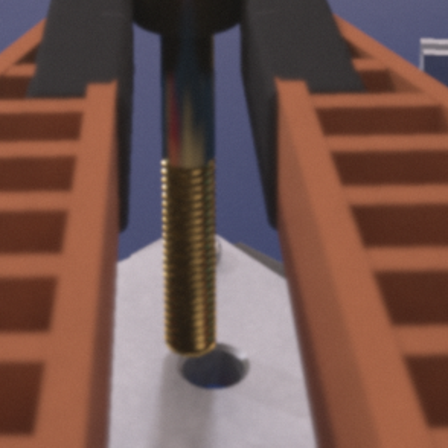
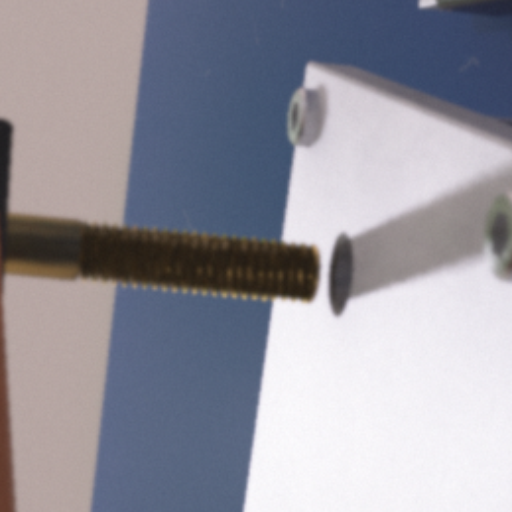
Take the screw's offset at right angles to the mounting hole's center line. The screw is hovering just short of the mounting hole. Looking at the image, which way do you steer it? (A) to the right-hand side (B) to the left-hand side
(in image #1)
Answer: A
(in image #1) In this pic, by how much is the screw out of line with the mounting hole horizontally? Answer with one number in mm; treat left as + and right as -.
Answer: +3 mm
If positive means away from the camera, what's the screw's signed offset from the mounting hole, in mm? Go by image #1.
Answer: +2 mm
